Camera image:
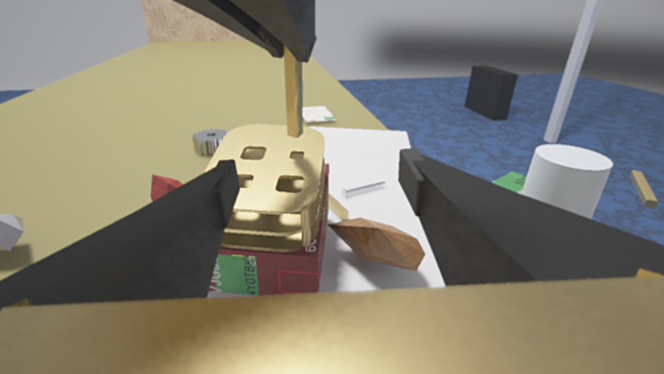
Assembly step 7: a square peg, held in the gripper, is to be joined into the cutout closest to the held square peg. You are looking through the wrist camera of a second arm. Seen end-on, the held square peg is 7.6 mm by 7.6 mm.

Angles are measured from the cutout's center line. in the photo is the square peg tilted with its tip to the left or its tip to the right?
left
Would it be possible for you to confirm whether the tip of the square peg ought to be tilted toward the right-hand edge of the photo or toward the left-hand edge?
It ought to be tilted toward the right-hand edge.
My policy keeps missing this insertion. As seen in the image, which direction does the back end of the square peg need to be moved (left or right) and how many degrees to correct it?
Left, 2 degrees
